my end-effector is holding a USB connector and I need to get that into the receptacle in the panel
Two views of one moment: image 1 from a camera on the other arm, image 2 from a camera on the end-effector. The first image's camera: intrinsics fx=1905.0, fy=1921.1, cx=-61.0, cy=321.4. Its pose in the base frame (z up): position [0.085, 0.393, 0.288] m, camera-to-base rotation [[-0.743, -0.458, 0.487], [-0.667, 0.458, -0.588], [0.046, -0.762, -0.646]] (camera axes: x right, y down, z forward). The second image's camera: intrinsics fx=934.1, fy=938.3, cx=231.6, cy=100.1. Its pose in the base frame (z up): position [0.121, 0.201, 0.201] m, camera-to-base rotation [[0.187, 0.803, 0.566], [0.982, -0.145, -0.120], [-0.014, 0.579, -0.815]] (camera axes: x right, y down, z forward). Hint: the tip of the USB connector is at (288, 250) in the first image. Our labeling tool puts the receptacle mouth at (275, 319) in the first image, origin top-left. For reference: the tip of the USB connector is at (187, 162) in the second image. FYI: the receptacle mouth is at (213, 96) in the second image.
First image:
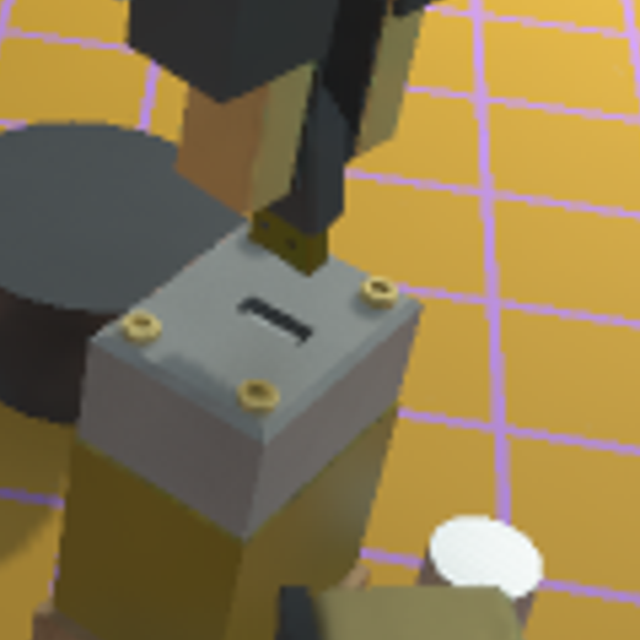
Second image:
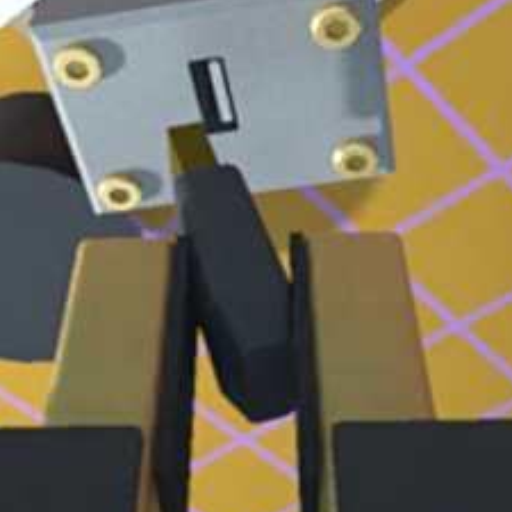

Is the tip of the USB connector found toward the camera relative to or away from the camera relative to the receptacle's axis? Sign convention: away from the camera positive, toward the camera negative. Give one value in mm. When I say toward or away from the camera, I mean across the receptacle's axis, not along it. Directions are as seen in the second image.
2.8
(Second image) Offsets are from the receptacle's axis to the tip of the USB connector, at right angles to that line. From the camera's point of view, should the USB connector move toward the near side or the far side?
Toward the near side.
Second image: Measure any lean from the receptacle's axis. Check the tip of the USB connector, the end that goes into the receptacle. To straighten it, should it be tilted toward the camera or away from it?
Toward the camera
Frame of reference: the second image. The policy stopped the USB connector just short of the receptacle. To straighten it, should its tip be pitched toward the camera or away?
Its tip should be pitched toward the camera.
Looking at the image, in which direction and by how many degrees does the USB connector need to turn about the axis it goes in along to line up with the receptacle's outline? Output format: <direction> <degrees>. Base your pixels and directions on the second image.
counterclockwise 8
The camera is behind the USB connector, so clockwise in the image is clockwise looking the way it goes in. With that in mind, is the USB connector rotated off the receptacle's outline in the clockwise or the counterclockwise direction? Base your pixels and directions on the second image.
It's rotated off in the clockwise direction.
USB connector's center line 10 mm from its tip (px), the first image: (288, 207)
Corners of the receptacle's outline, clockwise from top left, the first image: (234, 308), (251, 294), (317, 331), (299, 345)
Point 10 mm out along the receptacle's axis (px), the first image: (285, 269)
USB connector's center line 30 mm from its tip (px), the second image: (252, 335)
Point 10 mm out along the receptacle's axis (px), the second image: (211, 143)
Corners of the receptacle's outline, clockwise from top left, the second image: (186, 61), (222, 55), (240, 130), (205, 135)
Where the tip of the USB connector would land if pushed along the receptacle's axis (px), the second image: (191, 112)
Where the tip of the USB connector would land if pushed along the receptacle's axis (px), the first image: (277, 303)
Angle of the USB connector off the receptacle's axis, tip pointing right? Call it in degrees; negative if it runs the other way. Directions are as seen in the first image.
7
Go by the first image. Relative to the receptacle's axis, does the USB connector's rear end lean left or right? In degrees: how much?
Left, 7°
